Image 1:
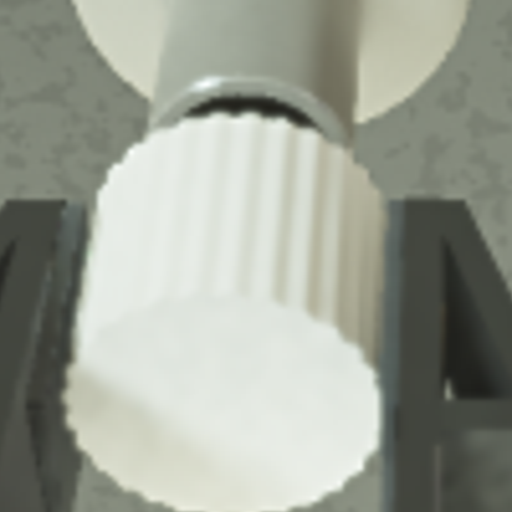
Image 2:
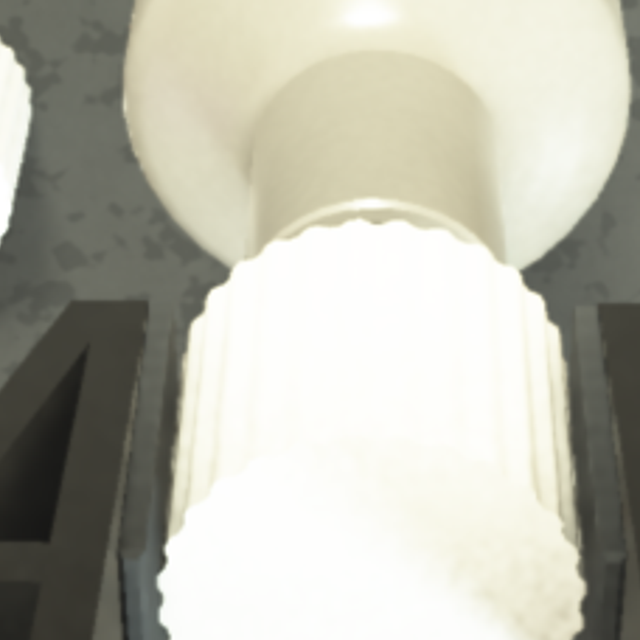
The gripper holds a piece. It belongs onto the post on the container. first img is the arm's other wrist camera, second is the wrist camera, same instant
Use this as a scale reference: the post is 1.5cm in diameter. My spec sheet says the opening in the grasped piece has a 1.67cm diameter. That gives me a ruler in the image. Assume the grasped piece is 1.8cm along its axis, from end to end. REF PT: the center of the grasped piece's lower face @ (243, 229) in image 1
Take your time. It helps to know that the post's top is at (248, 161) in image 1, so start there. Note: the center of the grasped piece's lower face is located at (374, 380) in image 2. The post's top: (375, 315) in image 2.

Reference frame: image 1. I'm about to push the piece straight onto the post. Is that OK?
Yes. It's lined up and straight, so slide it straight on.
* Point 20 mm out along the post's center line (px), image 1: (226, 355)
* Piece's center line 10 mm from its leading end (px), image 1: (232, 328)
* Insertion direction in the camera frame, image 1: [0.00, -0.66, 0.75]
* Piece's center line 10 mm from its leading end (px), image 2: (372, 500)
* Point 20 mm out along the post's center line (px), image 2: (374, 553)
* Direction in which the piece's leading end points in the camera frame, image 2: [0.00, -0.56, 0.83]
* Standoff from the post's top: 6.8 mm
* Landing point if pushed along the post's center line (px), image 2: (374, 306)
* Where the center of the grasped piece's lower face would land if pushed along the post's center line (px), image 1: (250, 168)

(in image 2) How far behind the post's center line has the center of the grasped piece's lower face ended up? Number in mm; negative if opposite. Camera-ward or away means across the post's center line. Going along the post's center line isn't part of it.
-0.6

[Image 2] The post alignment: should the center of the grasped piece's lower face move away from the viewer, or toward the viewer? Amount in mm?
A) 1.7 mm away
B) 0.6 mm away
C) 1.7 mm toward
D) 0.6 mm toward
B
